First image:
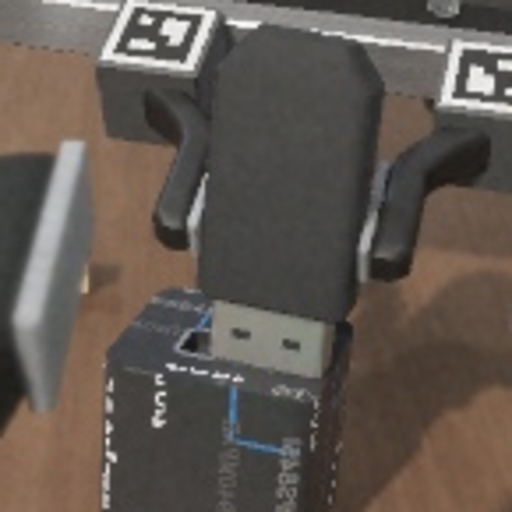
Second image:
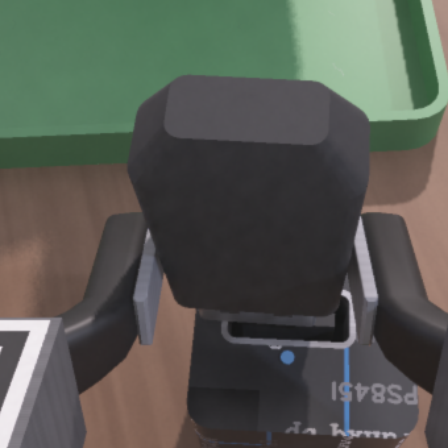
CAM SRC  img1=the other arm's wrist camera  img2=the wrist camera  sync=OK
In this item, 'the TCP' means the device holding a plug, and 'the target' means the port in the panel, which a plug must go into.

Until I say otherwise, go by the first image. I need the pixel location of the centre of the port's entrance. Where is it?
(243, 350)
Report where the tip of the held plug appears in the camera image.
(269, 359)
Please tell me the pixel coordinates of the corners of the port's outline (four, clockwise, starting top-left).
(194, 329), (307, 351), (294, 373), (177, 350)
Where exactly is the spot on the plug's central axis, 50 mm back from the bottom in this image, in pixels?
(305, 36)
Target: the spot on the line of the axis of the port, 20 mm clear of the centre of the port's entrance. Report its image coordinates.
(252, 231)
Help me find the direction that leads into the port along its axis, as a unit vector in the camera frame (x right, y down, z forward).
[-0.09, 0.92, 0.37]
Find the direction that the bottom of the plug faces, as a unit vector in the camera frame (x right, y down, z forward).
[-0.11, 0.94, 0.33]
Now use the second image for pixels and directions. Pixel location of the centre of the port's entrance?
(288, 316)
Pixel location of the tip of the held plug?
(258, 301)
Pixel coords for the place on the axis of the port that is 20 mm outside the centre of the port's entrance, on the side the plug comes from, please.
(293, 257)
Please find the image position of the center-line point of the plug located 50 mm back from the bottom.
(247, 110)
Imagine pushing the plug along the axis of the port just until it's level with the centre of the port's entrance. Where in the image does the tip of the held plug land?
(258, 302)
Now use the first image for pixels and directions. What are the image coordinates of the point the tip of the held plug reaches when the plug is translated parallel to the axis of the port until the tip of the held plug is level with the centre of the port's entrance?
(269, 362)
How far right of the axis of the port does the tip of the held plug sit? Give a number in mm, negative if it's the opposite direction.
4
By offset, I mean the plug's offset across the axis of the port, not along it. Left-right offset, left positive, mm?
-4 mm
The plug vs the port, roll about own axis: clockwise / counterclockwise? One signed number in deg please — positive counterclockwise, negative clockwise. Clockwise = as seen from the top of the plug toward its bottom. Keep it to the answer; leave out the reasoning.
-1
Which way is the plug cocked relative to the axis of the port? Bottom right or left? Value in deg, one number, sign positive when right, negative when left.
-1
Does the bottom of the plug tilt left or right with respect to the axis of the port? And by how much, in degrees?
left, 1 degree
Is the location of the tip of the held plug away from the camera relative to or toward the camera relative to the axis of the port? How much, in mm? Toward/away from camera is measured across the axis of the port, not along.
toward, 3 mm
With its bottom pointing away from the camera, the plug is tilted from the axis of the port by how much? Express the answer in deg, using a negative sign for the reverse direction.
-3
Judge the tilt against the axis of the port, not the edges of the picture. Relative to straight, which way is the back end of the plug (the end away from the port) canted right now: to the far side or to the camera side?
Far side
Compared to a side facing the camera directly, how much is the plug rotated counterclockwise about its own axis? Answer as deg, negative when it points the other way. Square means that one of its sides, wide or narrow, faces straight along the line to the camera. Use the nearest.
-14
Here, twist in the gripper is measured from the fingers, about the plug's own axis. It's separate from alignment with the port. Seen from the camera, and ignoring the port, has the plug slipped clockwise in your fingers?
Yes
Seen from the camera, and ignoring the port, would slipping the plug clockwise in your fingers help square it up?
No
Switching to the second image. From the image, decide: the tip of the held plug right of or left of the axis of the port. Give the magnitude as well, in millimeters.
left, 5 mm
